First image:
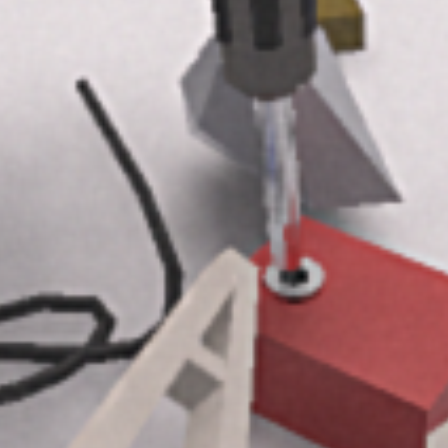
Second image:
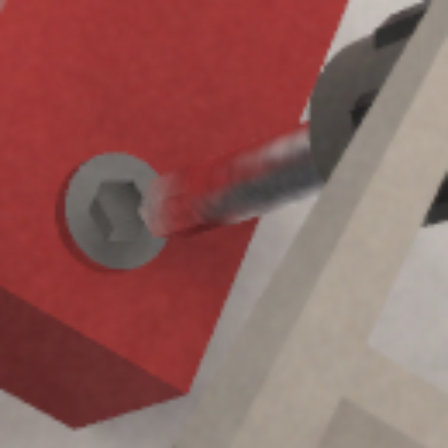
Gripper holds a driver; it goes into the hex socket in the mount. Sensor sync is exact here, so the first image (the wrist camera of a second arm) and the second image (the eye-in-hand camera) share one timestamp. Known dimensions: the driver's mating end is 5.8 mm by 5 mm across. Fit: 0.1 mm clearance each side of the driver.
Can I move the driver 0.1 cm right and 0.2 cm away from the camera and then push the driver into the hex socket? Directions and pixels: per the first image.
Not yet. Tilt the driver's back end 4 degrees right and 3 degrees towards the camera, pivoting on its leading end. Then make that move, and slide it straight in.
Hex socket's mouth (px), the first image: (294, 275)
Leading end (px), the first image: (288, 262)
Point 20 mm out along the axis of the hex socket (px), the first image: (293, 183)
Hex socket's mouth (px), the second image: (119, 210)
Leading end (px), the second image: (166, 209)
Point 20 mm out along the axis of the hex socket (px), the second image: (236, 155)
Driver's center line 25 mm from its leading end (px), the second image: (313, 159)
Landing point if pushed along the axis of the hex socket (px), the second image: (140, 220)
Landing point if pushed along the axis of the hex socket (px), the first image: (288, 282)
